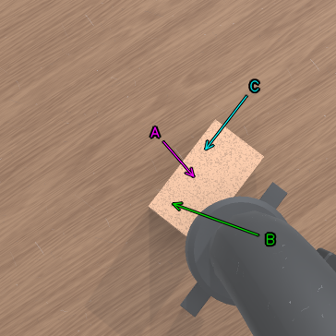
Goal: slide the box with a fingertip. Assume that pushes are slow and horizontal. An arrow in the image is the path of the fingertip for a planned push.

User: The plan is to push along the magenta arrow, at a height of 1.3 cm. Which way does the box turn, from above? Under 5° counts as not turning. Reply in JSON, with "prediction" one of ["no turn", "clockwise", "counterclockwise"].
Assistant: {"prediction": "no turn"}
